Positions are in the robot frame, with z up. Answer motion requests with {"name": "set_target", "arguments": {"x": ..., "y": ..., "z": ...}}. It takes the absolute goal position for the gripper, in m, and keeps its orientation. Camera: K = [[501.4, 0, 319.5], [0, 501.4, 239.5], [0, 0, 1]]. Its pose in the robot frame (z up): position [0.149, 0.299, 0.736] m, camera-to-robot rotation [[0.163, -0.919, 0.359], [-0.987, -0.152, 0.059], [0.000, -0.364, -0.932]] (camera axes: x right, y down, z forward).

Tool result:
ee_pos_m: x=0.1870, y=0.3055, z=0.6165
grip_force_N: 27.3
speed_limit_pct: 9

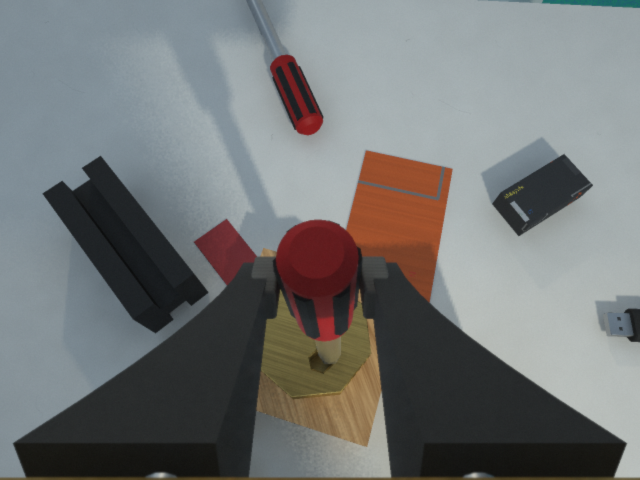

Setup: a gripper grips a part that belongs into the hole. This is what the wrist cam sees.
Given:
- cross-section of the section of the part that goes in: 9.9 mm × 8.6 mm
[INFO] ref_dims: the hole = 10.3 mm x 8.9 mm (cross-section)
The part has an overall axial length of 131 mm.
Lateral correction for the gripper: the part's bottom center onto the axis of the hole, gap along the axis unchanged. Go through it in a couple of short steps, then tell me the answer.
Now at x=0.1870, y=0.3055, z=0.6165
Move by x=-0.0032, y=0.0036, z=0.0000
x: 0.1870 - 0.0032 = 0.1838
y: 0.3055 + 0.0036 = 0.3091
z: 0.6165 + 0.0000 = 0.6165
Answer: {"name": "set_target", "arguments": {"x": 0.1838, "y": 0.3091, "z": 0.6165}}
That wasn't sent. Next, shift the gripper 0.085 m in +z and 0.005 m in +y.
{"name": "set_target", "arguments": {"x": 0.1870, "y": 0.3105, "z": 0.7015}}
